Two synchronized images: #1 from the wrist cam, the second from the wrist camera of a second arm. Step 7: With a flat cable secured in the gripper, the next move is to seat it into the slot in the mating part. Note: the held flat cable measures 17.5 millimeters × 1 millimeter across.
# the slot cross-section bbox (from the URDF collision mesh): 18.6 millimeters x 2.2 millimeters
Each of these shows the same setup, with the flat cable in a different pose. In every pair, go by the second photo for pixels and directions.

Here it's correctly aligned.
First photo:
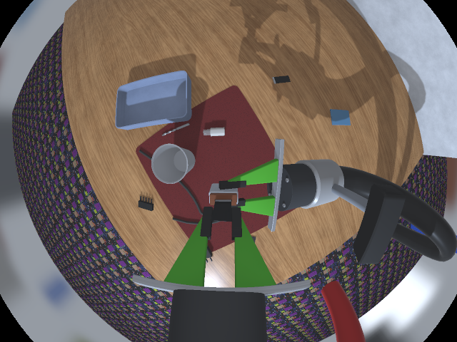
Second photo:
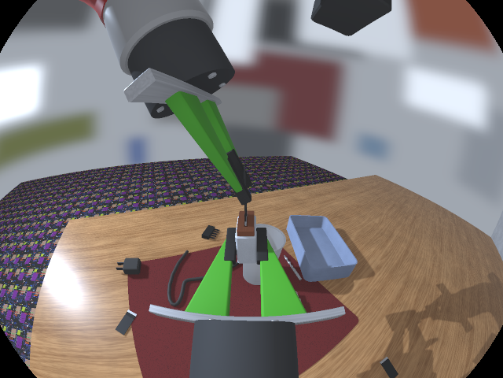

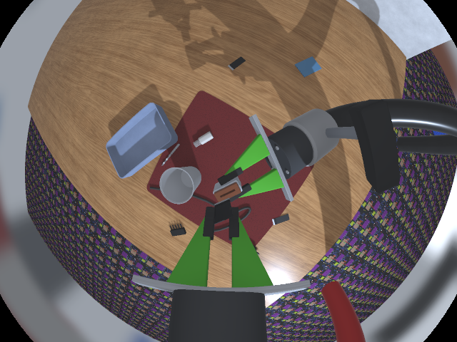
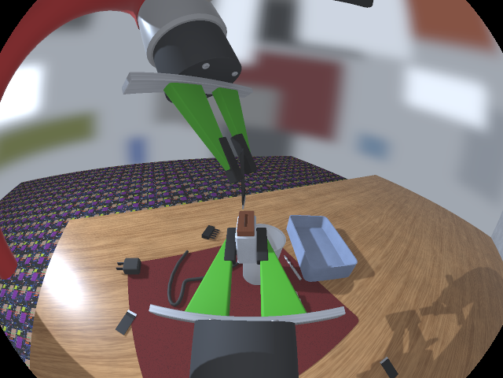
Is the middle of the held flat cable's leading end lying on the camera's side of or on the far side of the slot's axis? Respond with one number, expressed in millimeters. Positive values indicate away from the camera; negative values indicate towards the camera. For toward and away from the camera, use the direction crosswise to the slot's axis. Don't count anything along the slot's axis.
7
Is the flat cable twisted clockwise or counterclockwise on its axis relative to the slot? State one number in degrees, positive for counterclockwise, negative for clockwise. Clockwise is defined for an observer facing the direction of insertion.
-3
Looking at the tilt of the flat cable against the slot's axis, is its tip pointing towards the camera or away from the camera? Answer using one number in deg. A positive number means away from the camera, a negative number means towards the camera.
5
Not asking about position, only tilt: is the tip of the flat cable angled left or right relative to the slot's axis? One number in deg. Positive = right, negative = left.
0
